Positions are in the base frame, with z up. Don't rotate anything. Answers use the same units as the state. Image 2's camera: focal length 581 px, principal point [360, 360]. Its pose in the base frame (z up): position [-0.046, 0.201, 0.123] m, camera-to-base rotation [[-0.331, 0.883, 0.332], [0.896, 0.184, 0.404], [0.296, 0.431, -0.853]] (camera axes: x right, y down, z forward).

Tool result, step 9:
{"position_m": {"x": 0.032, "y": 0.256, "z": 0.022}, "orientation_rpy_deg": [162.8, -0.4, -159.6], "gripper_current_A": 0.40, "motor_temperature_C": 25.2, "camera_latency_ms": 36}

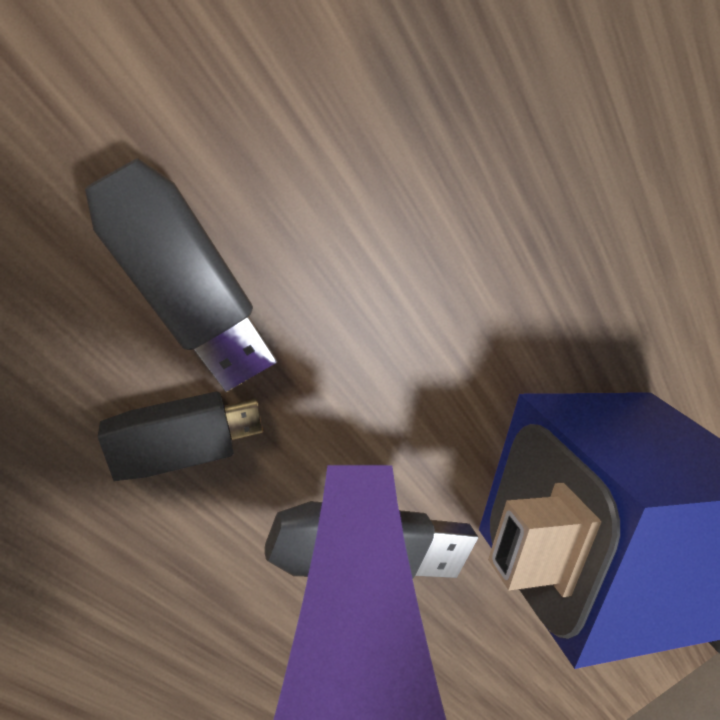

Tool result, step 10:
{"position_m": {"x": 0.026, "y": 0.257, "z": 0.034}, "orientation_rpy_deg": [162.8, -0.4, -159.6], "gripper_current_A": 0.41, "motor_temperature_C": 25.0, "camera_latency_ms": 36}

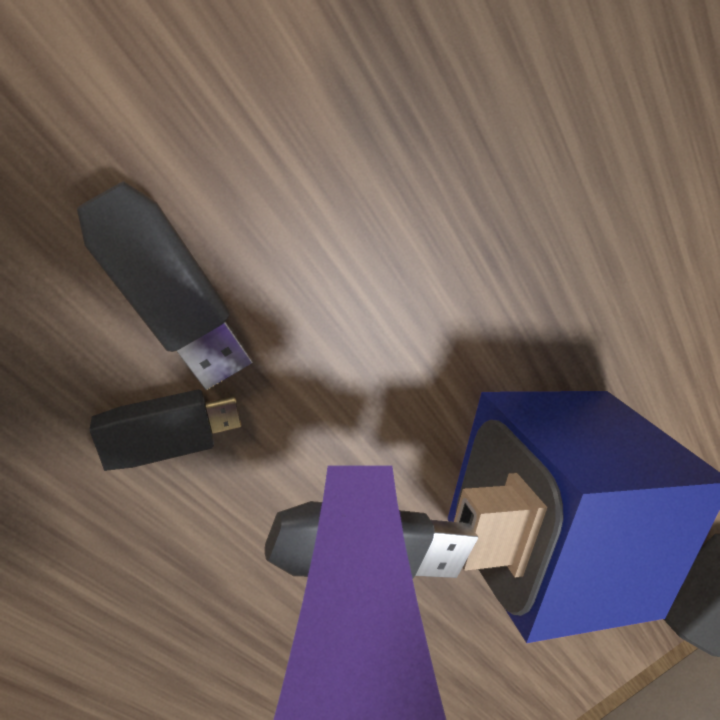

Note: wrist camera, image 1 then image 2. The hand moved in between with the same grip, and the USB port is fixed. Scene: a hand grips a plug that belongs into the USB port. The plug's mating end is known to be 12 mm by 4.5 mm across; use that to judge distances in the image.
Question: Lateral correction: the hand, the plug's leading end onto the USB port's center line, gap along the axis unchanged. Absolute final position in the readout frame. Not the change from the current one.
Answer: {"x": 0.025, "y": 0.257, "z": 0.029}
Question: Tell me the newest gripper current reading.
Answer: 0.41 A
